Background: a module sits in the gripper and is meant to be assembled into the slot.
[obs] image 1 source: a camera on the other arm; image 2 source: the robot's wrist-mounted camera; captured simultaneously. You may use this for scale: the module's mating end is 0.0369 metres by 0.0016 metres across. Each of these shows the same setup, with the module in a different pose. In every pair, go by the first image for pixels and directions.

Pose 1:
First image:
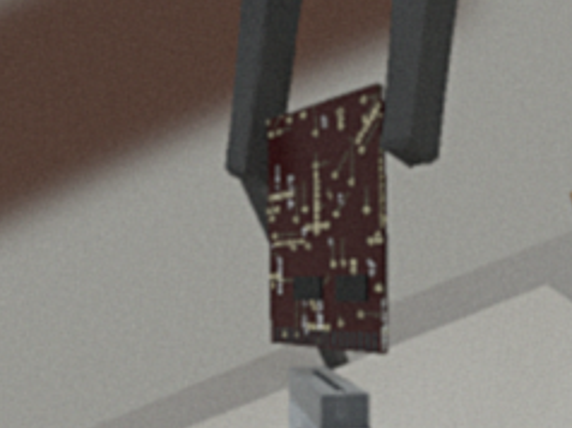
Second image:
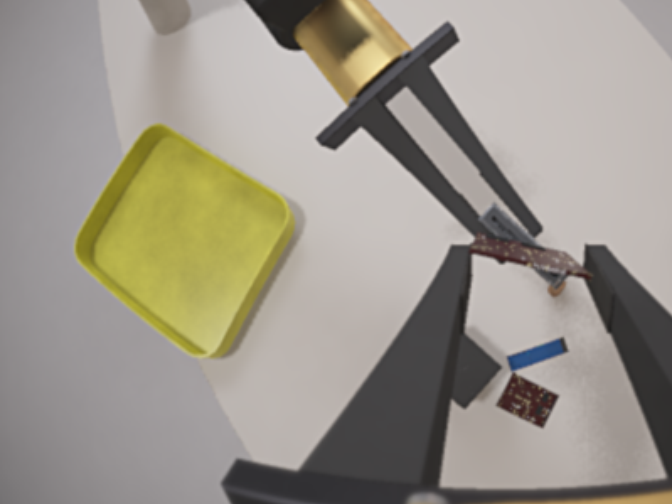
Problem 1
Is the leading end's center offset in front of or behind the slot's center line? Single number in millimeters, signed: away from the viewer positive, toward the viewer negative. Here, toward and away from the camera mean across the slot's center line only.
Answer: -2.9
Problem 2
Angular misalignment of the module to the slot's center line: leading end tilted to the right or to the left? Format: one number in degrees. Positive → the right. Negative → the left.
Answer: 0.0
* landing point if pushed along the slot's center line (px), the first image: (323, 379)
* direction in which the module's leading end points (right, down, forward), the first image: [0.01, 0.99, 0.14]

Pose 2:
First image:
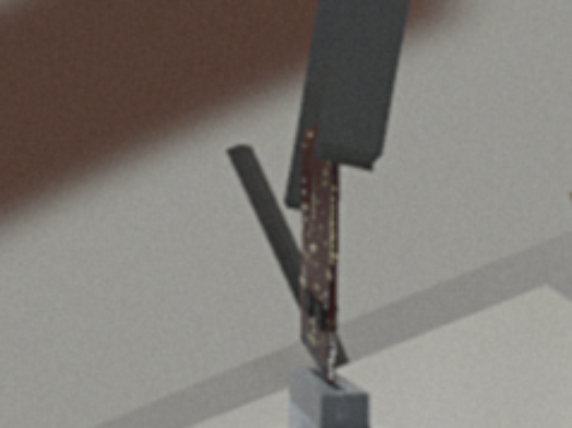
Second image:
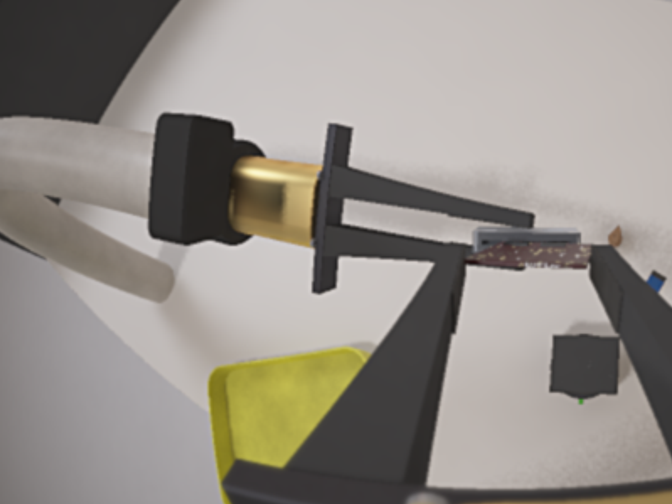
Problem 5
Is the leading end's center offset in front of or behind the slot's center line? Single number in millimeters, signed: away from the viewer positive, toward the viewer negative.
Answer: 8.8
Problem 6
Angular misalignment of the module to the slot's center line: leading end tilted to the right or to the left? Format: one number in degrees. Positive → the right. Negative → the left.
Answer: -1.7
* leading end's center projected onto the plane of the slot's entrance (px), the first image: (315, 372)
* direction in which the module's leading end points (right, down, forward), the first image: [-0.01, 0.95, 0.30]

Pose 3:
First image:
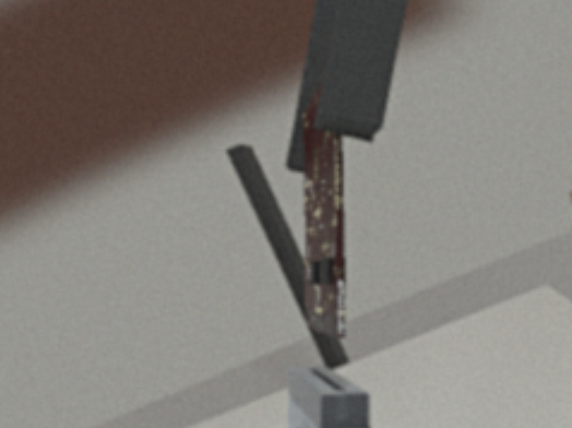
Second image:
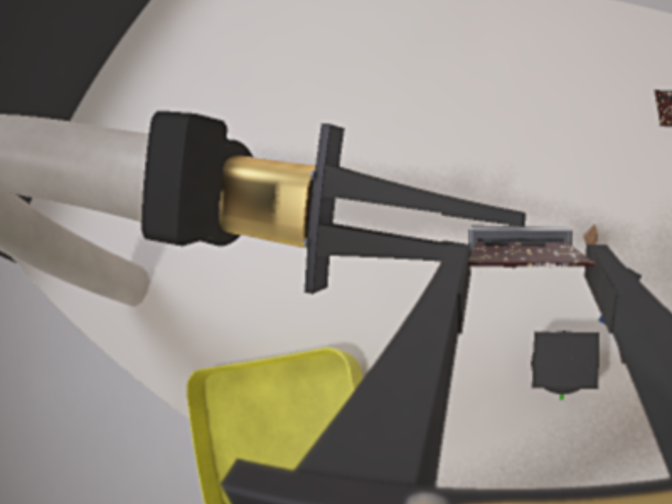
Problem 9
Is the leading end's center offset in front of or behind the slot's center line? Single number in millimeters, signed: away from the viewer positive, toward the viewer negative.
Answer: 0.0
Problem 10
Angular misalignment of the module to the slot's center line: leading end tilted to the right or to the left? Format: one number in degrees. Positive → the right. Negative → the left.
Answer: 0.0
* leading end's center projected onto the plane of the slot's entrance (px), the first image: (323, 377)
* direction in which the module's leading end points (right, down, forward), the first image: [0.01, 0.99, 0.14]

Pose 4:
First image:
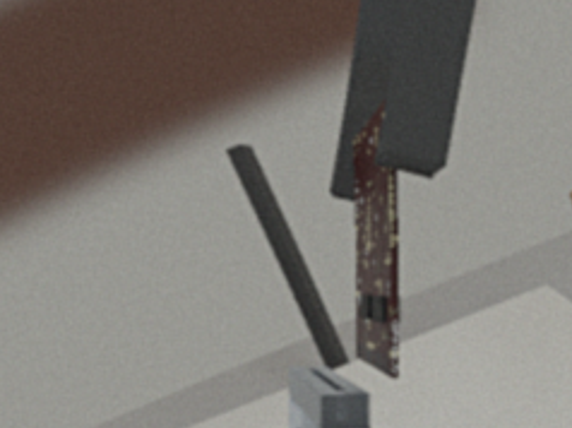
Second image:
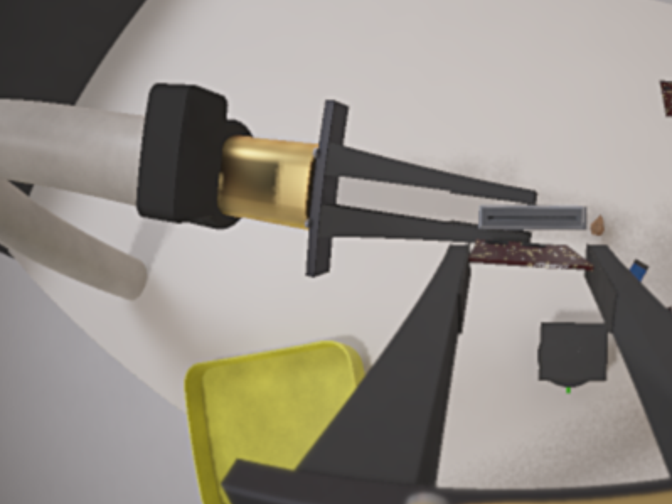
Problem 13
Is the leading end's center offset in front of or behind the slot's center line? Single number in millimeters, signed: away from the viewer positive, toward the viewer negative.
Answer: -2.2
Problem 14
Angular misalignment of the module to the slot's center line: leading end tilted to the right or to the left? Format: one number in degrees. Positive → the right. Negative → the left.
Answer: 0.0
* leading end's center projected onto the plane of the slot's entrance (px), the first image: (374, 379)
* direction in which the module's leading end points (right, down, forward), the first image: [0.01, 0.99, 0.14]
